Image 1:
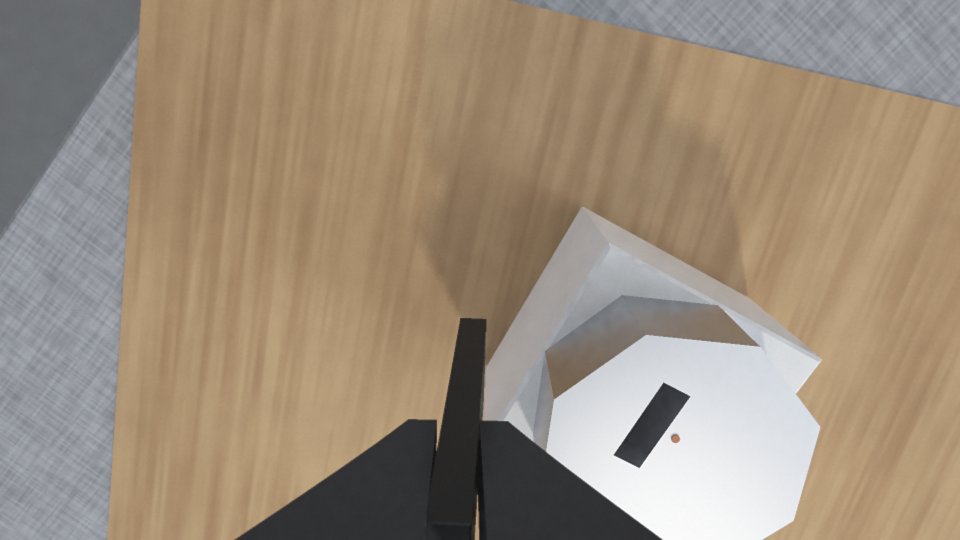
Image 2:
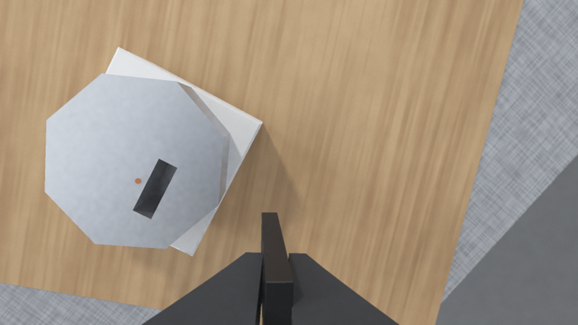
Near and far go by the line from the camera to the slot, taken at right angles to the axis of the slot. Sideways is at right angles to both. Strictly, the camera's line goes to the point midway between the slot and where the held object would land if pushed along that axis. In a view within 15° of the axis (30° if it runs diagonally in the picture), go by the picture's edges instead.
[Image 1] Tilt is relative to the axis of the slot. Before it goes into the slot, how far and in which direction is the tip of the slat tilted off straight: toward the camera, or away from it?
1.6° toward the camera

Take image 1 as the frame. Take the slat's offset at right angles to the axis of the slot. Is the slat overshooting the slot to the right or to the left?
left

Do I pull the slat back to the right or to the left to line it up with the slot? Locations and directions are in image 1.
right

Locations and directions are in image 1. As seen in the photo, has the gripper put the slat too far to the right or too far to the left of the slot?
It has put it too far to the left.

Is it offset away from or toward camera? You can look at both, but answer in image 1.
Toward

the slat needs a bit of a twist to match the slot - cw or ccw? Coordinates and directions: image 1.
cw

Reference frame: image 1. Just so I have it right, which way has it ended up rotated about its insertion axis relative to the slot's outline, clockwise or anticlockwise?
Anticlockwise
